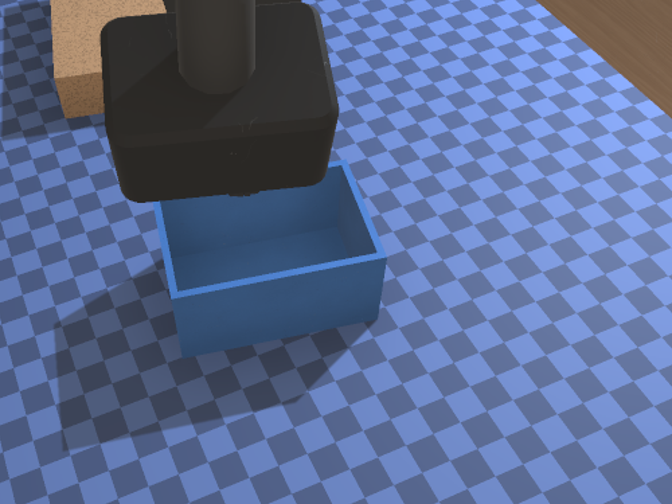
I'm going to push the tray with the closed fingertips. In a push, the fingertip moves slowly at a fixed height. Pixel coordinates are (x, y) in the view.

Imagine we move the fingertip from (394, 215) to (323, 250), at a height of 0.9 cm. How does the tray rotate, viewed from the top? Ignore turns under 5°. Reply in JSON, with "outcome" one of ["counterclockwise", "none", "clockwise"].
{"outcome": "none"}
